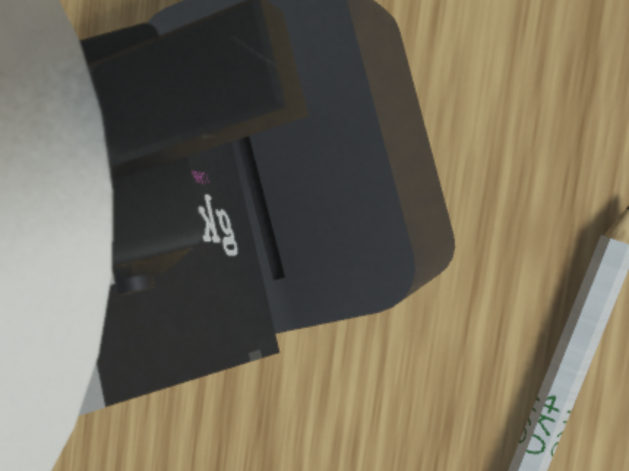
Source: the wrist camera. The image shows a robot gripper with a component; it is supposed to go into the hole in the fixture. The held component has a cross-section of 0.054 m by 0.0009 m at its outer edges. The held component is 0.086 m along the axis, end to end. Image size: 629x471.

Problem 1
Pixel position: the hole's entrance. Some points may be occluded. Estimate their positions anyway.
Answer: (249, 160)
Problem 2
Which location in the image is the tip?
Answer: (251, 236)
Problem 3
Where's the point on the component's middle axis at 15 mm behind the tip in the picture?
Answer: (225, 235)
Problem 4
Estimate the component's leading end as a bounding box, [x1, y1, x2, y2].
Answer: [225, 128, 279, 347]
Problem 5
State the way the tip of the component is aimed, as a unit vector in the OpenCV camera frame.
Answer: [0.44, 0.02, 0.90]
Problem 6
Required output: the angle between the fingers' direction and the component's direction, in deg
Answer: 1
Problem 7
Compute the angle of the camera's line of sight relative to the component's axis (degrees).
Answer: 22
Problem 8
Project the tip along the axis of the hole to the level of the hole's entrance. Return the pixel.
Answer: (255, 235)
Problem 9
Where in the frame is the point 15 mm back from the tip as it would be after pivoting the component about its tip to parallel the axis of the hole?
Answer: (226, 241)
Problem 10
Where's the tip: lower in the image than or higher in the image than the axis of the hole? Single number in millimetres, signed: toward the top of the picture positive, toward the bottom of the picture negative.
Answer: -17
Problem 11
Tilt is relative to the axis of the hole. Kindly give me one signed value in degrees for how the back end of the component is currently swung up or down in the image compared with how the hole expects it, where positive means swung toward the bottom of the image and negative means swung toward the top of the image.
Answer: -5°
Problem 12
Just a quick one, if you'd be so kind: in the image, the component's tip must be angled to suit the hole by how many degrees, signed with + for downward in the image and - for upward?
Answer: -5°
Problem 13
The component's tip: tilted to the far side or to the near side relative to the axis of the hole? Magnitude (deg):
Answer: 0°
